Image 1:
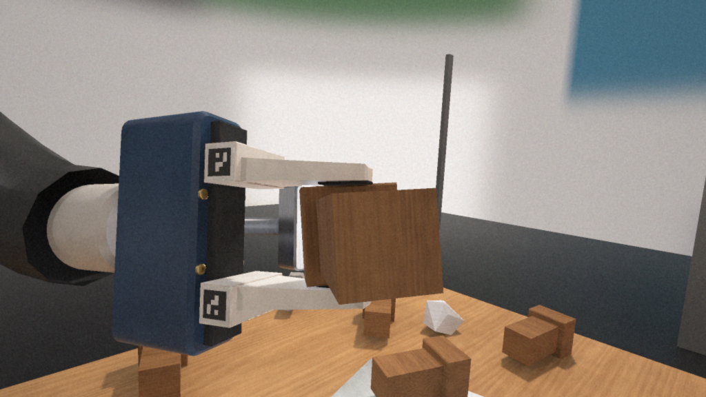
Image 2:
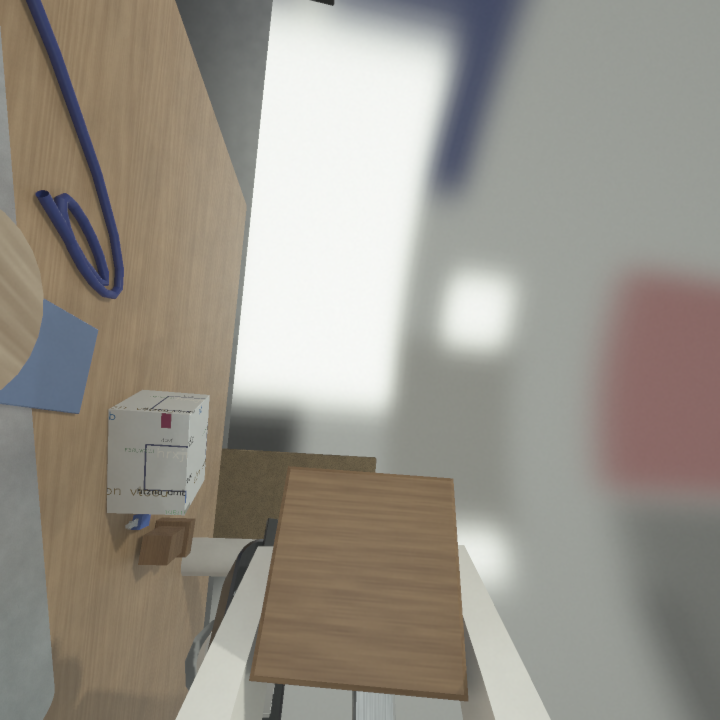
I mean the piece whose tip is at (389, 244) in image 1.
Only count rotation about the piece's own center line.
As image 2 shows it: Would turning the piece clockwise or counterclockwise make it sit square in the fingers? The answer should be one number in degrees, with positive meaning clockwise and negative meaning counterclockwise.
-4
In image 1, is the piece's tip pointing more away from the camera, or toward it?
toward
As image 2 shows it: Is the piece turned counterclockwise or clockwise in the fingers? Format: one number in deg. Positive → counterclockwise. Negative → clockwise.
-4
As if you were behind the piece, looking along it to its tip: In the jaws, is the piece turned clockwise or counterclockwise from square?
clockwise
